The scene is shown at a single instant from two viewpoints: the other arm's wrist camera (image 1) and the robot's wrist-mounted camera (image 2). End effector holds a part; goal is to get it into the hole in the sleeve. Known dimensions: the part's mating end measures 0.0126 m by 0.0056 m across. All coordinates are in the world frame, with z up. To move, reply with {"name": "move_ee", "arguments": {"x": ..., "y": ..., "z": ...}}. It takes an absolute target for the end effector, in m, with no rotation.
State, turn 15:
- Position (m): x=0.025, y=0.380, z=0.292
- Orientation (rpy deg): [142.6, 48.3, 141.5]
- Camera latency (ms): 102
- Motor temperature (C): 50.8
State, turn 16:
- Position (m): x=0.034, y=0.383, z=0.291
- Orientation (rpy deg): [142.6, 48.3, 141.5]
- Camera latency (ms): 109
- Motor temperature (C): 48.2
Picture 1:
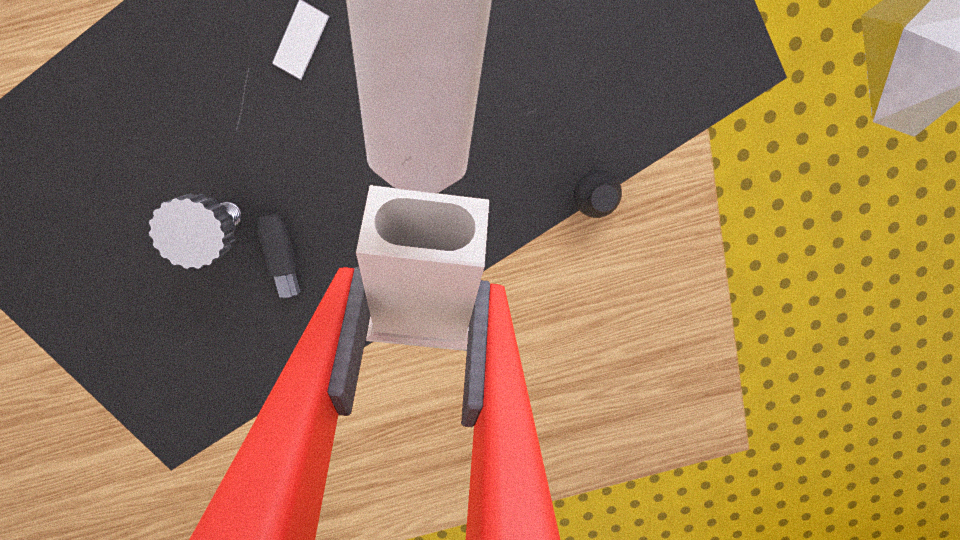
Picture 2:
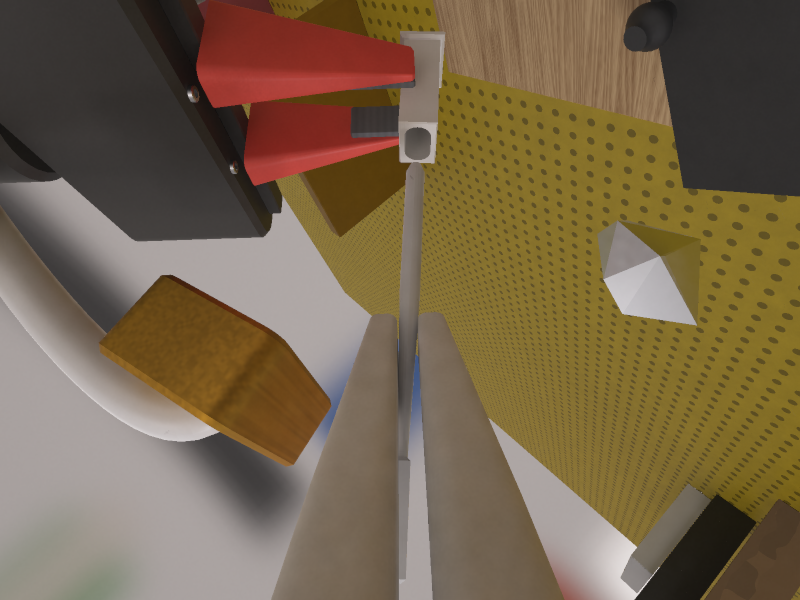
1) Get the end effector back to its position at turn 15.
{"name": "move_ee", "arguments": {"x": 0.025, "y": 0.380, "z": 0.292}}
